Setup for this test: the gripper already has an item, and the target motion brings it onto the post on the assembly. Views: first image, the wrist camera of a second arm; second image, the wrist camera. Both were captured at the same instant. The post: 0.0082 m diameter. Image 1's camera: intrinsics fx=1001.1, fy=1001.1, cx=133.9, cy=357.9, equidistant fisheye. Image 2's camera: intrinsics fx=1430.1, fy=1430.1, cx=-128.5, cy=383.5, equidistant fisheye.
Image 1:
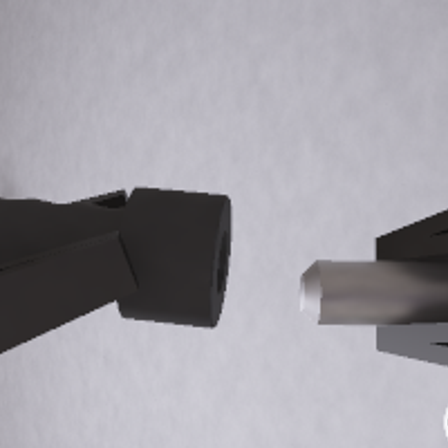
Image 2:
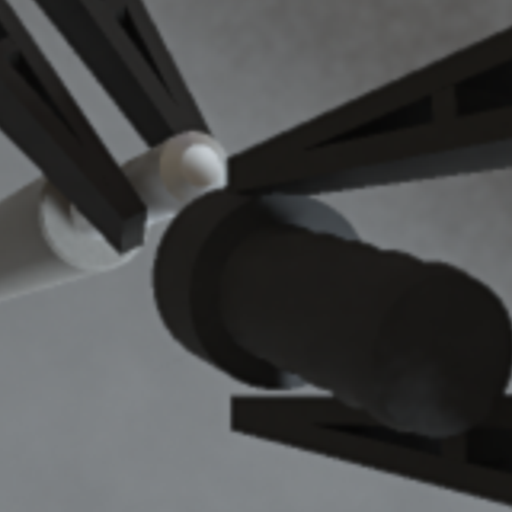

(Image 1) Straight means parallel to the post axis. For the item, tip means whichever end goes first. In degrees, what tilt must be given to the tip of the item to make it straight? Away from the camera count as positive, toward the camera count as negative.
+10°
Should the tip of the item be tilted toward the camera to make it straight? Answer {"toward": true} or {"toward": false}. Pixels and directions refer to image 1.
{"toward": false}
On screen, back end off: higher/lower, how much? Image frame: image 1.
Higher, 6°
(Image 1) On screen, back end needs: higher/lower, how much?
Lower, 6°
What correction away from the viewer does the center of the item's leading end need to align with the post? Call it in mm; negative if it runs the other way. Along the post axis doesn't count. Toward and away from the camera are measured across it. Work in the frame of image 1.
-12
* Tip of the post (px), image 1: (301, 292)
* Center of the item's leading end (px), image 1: (222, 262)
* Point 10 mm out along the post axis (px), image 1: (222, 292)
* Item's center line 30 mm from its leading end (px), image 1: (13, 241)
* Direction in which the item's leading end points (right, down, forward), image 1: [0.97, 0.12, -0.19]
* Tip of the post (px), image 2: (200, 166)
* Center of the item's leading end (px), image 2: (238, 275)
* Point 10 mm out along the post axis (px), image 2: (234, 151)
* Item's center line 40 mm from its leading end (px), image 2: (412, 342)
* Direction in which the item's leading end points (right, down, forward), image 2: [-0.08, -0.19, 0.98]
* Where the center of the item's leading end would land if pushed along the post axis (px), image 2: (206, 282)
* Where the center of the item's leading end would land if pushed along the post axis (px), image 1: (290, 262)
